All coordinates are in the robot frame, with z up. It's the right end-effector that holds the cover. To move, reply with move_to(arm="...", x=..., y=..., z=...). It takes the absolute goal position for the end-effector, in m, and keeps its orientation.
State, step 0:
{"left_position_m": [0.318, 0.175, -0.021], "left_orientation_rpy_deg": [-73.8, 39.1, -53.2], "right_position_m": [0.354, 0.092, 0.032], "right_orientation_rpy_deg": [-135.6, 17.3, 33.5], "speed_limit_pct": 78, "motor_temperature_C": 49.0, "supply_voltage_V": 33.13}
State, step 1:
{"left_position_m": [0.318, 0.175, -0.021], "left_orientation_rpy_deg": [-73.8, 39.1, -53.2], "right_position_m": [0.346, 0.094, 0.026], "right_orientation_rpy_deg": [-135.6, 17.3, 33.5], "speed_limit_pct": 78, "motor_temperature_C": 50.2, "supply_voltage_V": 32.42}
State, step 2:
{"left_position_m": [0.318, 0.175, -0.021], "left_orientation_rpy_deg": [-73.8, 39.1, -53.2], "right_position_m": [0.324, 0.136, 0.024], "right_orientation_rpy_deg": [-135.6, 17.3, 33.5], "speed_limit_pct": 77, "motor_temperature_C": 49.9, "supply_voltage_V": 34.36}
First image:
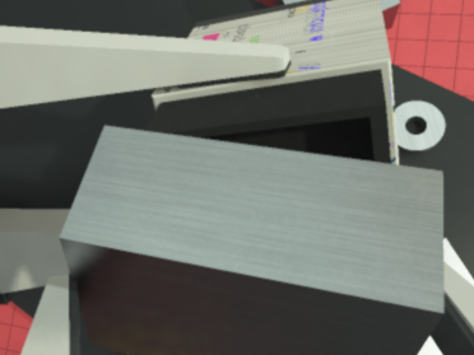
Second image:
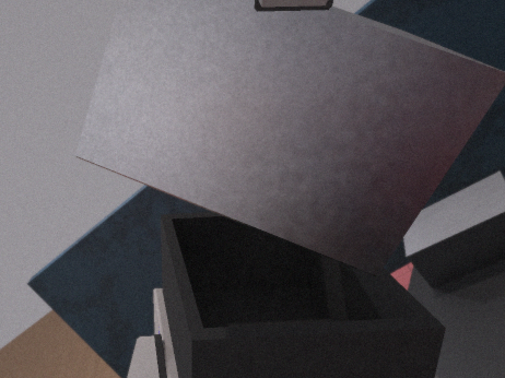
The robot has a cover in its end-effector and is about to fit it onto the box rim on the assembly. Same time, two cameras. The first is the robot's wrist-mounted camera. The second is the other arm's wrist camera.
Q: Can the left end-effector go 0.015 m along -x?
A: move_to(arm="left", x=0.303, y=0.175, z=-0.021)
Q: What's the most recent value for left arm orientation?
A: [-73.8, 39.1, -53.2]
